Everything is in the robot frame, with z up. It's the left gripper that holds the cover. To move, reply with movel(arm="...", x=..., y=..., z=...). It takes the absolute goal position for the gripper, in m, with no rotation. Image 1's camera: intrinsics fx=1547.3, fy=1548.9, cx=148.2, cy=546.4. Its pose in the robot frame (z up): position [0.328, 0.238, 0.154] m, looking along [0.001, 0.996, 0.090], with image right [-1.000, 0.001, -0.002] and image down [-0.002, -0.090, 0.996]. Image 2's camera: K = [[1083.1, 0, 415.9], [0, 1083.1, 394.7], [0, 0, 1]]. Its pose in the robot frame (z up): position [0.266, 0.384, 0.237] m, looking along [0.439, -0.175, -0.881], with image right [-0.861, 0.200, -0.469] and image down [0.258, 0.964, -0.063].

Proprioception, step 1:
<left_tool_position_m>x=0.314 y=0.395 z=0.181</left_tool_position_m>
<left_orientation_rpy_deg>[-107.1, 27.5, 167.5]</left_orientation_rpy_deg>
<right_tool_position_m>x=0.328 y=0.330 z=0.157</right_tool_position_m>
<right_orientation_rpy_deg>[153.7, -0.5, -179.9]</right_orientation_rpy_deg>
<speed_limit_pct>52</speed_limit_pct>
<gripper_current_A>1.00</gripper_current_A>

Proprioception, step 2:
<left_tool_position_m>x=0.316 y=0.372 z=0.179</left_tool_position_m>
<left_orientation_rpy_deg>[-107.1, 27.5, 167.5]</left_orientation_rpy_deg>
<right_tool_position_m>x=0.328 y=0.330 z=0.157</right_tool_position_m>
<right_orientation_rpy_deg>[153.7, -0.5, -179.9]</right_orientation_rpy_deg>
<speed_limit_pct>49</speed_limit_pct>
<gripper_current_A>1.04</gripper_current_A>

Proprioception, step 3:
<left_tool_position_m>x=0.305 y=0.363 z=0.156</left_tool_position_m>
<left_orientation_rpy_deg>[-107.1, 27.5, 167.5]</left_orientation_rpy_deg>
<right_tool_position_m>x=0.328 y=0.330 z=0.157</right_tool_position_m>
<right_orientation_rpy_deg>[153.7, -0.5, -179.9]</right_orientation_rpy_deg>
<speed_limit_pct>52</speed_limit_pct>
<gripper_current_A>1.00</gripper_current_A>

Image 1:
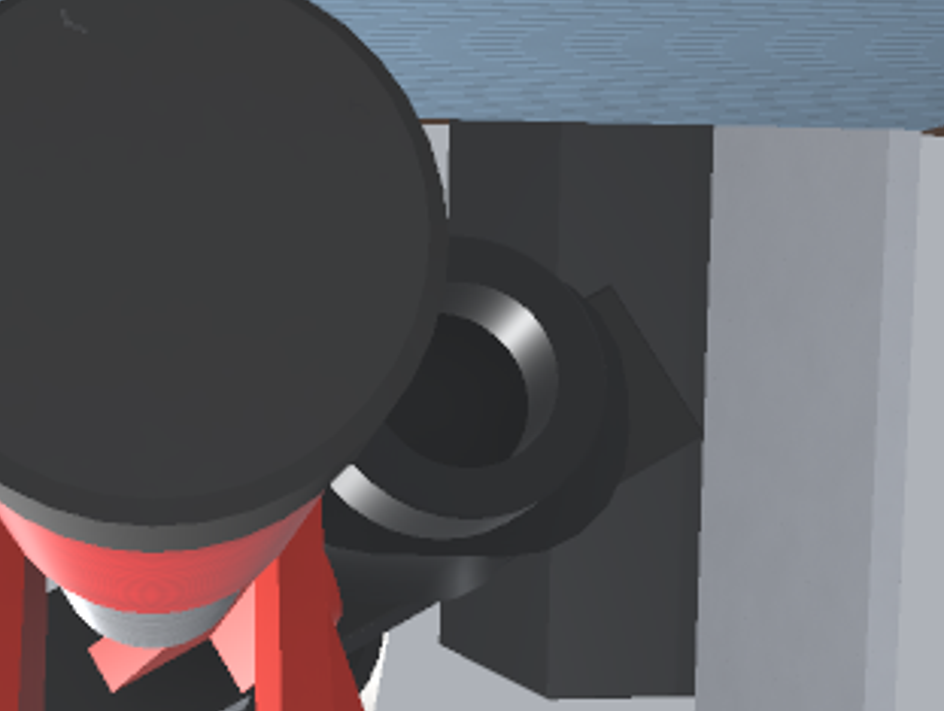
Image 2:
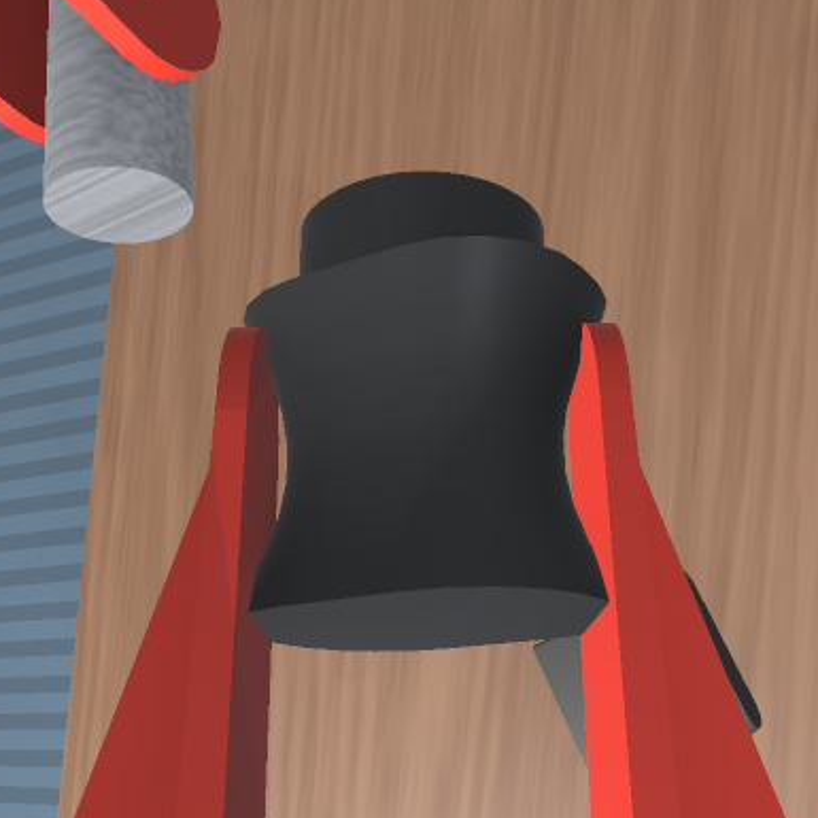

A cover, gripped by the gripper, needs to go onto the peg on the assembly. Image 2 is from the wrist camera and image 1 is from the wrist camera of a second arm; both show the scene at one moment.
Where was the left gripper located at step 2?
x=0.316 y=0.372 z=0.179
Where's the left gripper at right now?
x=0.305 y=0.363 z=0.156
